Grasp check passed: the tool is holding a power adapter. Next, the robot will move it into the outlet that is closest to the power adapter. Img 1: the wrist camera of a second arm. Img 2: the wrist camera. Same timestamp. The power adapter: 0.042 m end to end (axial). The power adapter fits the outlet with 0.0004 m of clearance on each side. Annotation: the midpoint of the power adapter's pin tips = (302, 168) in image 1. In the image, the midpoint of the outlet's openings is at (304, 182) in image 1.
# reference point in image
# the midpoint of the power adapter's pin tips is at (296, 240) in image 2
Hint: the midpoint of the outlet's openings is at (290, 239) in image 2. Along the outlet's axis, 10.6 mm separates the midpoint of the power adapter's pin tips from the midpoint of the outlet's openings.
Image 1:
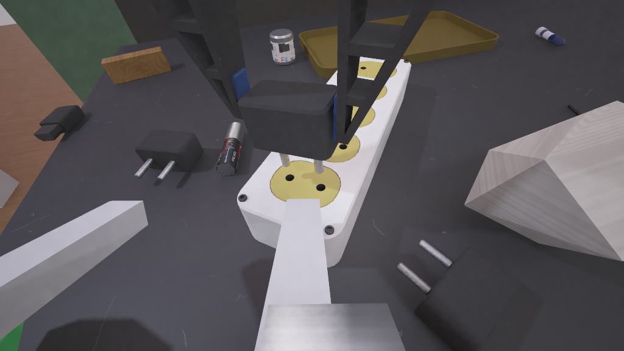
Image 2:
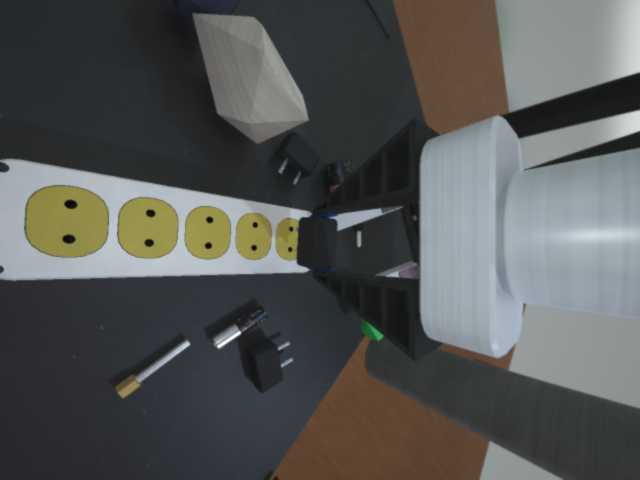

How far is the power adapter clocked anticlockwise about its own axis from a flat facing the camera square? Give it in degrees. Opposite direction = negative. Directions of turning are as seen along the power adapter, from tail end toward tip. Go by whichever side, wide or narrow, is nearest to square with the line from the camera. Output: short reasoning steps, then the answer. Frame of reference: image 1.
Across its tip, its midline runs from (283, 164) to (323, 172)
Square to the camera, that would run from (280, 172) to (324, 163)
So it's rolled about 32° clockwise
Answer: -32

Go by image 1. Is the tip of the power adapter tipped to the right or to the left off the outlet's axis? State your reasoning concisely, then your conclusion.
Tip at (302, 168)
30 mm back along its center line: (292, 118)
If it were straight, that would be at (296, 120)
The difference has a component of 3.9 px to the left
At about 2.3 px/mm, that's 3.9 / 2.3 = 1.7 mm
Its tail end leans asin(1.7 / 30) = 3° that way, so its tip points to the right
Answer: Right

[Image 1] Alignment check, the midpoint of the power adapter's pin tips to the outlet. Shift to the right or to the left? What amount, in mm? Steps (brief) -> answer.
Tip at (302, 168), outlet at (304, 182)
Gap along the axis ≈ 10.6 mm
Pushed straight in, it lands at (304, 181)
Its miss has a component of 0.6 px to the left
Scale that way ≈ 1.81 px/mm
Offset = 0.6 / 1.81 = 0.3 mm
Answer: 0.3 mm right

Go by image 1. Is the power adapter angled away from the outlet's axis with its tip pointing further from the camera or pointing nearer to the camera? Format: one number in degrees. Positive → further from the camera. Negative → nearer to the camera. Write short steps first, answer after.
If it were straight, the power adapter would be seen about 44° from end-on
It's seen about 47° from end-on
Its tail end leans 47 - 44 = 3° further from the camera, so its tip points nearer to the camera
Answer: -3

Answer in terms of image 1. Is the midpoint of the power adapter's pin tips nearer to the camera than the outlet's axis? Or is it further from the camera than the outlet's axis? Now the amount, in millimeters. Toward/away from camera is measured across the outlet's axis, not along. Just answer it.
0.9 mm further
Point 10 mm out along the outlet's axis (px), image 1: (303, 170)
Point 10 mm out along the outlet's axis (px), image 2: (296, 239)
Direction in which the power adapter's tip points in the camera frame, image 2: [-0.62, -0.11, 0.78]
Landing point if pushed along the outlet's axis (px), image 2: (290, 240)

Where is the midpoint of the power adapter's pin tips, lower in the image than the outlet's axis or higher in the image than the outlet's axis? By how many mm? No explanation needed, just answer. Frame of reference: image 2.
0.7 mm lower
